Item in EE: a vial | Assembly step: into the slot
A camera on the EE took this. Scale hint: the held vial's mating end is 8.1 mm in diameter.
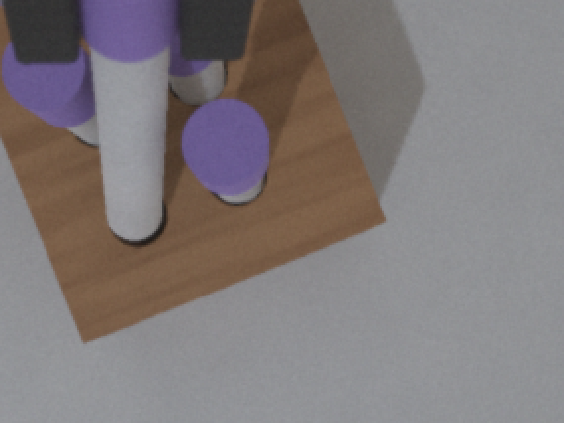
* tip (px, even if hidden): (134, 217)
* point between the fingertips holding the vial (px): (129, 9)

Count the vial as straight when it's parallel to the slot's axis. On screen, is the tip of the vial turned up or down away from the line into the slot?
down

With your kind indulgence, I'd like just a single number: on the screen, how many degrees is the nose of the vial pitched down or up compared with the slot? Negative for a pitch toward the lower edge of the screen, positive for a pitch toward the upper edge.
-20°
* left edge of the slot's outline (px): (108, 216)
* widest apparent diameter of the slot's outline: 60 px
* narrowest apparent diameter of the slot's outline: 58 px
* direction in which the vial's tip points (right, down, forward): [-0.01, 0.28, 0.96]
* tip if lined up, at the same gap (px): (134, 214)

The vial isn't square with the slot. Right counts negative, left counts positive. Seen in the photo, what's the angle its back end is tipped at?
-7°
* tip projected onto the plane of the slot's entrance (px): (137, 218)
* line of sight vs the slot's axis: 9°
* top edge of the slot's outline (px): (137, 186)
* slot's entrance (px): (137, 216)
